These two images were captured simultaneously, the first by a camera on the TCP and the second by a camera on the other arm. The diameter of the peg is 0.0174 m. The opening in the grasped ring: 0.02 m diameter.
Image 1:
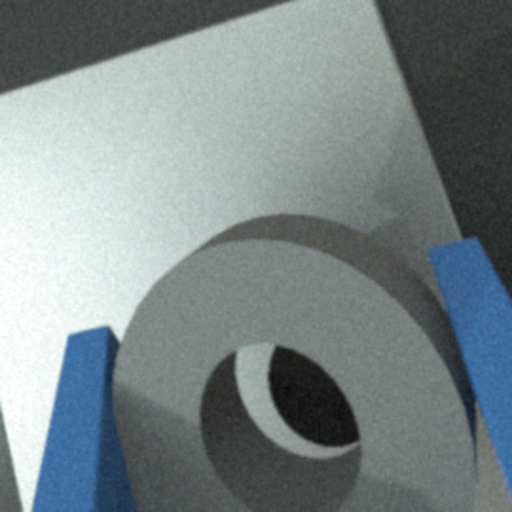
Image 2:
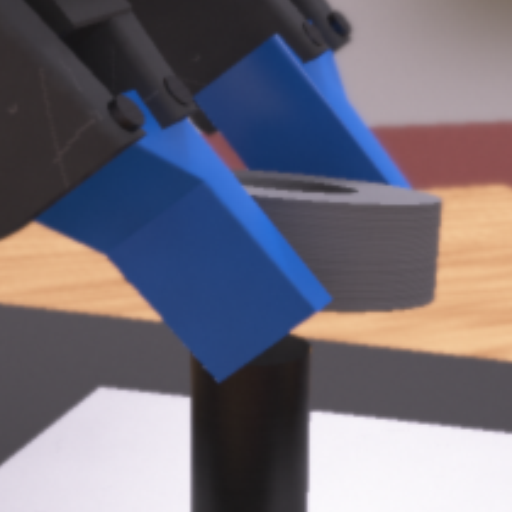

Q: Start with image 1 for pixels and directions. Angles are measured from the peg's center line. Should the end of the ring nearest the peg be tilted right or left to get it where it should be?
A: left
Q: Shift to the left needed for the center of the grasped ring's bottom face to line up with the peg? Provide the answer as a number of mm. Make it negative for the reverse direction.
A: -3
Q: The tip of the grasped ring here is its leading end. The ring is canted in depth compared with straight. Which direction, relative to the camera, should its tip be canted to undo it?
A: Away from the camera
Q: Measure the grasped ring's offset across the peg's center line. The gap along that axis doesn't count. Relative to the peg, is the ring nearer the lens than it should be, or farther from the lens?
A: Nearer
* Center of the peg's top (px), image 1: (325, 383)
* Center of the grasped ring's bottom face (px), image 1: (304, 379)
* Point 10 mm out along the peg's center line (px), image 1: (323, 411)
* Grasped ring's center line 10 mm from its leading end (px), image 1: (287, 411)
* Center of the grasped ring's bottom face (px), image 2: (282, 288)
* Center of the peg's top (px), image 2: (251, 346)
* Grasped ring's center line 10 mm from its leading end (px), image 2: (286, 220)
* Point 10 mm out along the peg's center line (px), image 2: (251, 282)
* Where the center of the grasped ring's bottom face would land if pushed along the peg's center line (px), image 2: (281, 346)
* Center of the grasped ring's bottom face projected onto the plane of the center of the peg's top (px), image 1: (308, 355)
